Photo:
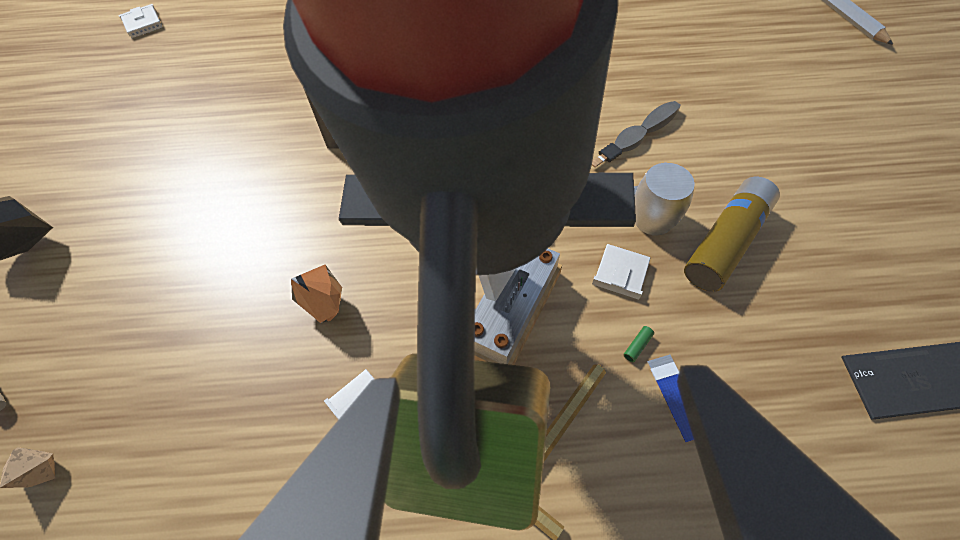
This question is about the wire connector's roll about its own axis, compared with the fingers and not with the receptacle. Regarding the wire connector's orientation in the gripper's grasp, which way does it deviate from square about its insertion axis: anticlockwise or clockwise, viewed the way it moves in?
Clockwise
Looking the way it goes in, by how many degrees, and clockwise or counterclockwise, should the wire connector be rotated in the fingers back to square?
It should be rotated 23° counterclockwise back to square.
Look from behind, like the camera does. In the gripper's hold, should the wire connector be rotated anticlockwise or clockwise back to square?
It should be rotated anticlockwise by 23 degrees.
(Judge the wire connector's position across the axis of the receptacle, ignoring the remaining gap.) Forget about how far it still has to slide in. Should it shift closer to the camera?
Yes
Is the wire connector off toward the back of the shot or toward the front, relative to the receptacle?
Toward the back
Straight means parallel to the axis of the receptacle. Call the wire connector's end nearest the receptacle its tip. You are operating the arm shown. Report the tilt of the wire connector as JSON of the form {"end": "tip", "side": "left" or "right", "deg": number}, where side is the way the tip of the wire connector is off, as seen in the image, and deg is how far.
{"end": "tip", "side": "right", "deg": 12}
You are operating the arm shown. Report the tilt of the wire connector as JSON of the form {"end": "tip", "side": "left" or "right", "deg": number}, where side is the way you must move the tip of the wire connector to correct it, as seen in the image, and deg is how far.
{"end": "tip", "side": "left", "deg": 12}
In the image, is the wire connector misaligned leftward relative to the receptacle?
Yes
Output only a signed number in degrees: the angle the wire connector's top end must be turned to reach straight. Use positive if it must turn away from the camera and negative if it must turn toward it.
-13
